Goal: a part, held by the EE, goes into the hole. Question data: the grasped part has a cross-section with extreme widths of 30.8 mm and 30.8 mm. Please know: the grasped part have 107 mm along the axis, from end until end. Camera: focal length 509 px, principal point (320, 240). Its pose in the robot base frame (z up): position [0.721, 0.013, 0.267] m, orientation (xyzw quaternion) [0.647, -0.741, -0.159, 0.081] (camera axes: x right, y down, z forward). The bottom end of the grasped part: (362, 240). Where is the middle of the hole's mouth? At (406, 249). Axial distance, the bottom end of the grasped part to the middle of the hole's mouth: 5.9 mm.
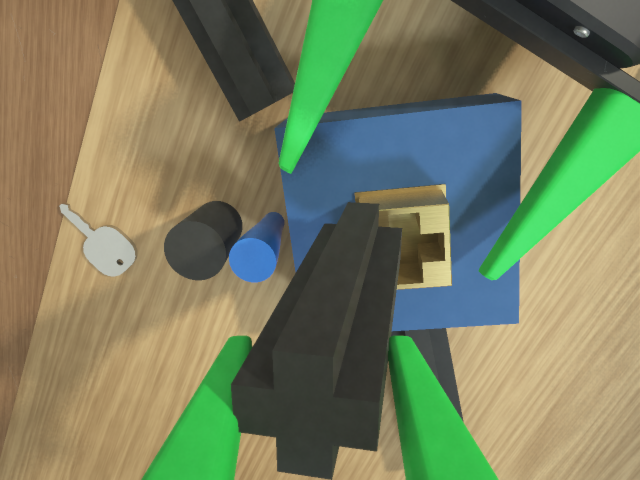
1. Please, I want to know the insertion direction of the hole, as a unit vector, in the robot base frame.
[0.00, 0.00, -1.00]

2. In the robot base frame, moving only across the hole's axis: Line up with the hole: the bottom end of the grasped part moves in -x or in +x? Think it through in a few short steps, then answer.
Move right ≈ 17.2 mm, along [-0.02, -1.00, 0.00]
Move away from the camera ≈ 8.1 mm, along [-1.00, 0.02, 0.00]
x: 17.2 × -0.02 + 8.1 × -1.0 = -8.4 mm
Final answer: -x

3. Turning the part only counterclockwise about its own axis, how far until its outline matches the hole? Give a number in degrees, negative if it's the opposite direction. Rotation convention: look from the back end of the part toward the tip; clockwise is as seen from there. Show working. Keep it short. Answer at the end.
Across its tip, its midline runs from (324, 237) to (401, 242)
Matched to the hole, that would run from (324, 241) to (401, 238)
So it's rolled about 7° clockwise
Final answer: 7

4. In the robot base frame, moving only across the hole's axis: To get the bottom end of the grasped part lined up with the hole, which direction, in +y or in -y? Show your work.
Move right ≈ 17.2 mm, along [-0.02, -1.00, 0.00]
Move away from the camera ≈ 8.1 mm, along [-1.00, 0.02, 0.00]
y: 17.2 × -1.0 + 8.1 × 0.02 = -17.0 mm
Final answer: -y

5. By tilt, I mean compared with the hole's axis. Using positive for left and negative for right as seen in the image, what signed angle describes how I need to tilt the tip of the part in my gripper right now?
6°

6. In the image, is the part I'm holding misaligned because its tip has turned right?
Yes

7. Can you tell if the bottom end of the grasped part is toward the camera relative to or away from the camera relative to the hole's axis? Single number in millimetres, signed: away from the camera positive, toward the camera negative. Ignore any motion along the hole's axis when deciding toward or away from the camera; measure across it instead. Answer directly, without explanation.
-8.1

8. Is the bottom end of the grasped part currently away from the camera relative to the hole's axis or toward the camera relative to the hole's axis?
toward

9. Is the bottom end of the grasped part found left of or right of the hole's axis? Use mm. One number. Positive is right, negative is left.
-17.2

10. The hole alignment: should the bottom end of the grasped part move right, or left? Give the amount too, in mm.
right, 17.2 mm

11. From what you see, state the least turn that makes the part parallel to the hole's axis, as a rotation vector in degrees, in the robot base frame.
[6, 0, 0]

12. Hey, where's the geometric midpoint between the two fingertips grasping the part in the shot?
(319, 345)

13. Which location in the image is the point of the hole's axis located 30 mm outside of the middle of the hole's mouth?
(412, 280)

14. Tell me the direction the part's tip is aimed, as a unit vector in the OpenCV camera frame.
[0.19, -0.34, 0.92]

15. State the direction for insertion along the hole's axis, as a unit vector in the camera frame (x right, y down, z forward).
[0.09, -0.34, 0.94]

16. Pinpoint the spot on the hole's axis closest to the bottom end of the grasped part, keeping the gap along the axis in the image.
(407, 255)

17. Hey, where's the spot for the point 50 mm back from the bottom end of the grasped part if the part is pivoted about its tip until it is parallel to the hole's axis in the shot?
(361, 295)

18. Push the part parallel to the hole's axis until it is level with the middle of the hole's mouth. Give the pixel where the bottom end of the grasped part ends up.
(362, 235)
